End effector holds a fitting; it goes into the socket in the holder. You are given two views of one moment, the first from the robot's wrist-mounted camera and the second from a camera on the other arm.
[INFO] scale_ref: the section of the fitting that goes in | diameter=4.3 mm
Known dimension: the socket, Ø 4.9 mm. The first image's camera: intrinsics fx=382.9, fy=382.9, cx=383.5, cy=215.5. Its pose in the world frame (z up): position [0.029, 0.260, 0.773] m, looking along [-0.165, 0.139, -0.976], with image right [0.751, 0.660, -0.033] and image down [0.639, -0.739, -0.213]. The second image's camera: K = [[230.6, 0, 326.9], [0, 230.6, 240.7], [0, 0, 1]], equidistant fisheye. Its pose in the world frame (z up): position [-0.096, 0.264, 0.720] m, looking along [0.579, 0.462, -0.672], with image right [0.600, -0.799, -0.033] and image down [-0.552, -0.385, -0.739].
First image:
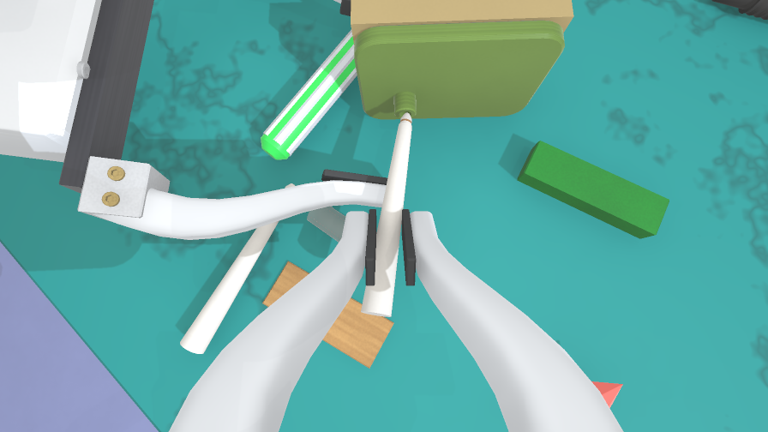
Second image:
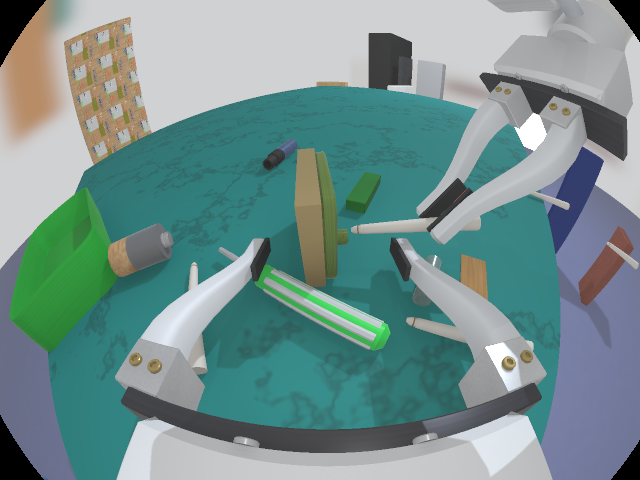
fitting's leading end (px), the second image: (350, 230)
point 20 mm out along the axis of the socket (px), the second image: (382, 233)
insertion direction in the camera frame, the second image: [-1.00, 0.08, -0.04]
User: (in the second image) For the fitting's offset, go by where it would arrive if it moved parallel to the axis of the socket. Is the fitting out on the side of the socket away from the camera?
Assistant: No
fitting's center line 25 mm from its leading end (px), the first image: (397, 174)
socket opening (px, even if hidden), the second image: (347, 236)
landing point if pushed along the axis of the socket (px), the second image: (347, 230)
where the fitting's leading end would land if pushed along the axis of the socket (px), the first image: (407, 109)
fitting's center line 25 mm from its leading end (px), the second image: (396, 226)
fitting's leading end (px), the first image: (407, 114)
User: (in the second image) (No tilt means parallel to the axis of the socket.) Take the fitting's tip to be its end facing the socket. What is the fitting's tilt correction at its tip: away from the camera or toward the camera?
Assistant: The tip needs 12° toward the camera.
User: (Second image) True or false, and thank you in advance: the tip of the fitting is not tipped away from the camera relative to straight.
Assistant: False
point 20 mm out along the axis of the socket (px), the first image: (406, 163)
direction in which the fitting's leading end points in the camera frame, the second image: [-0.98, 0.07, 0.16]
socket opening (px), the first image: (405, 114)
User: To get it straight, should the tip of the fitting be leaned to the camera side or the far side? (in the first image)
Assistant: Lean it 8° to the camera side.
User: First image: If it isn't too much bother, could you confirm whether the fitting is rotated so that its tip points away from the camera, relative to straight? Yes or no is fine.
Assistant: Yes
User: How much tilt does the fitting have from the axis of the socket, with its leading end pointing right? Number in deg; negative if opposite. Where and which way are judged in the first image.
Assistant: 9
